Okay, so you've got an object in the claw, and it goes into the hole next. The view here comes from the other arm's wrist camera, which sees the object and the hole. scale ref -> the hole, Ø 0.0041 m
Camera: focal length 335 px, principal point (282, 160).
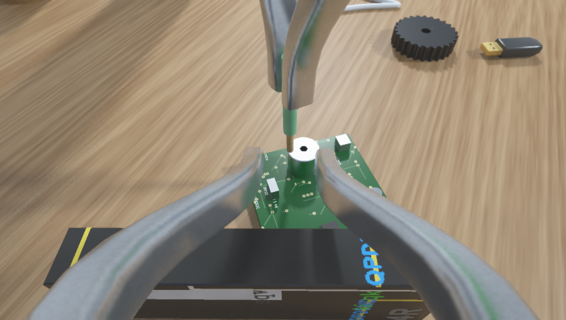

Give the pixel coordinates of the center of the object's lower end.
(290, 150)
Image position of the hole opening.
(303, 148)
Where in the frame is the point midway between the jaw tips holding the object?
(289, 95)
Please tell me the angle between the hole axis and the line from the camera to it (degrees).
41
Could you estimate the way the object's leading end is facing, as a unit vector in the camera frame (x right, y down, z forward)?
[0.02, 0.64, 0.77]
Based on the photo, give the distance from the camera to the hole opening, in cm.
18.1 cm
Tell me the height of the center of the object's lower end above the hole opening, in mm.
2
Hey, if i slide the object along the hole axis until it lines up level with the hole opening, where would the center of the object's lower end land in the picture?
(290, 153)
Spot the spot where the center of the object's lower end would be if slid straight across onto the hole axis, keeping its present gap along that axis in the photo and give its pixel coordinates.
(303, 146)
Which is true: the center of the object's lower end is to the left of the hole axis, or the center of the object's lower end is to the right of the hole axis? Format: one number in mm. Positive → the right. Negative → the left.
-7
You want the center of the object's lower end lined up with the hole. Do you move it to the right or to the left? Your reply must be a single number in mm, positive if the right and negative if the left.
7
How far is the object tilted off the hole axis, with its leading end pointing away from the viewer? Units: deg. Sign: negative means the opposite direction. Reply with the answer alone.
-1
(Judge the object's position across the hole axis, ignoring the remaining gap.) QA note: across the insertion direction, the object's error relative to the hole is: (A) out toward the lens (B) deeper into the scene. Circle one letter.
A
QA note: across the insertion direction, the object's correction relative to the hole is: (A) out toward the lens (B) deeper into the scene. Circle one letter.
B
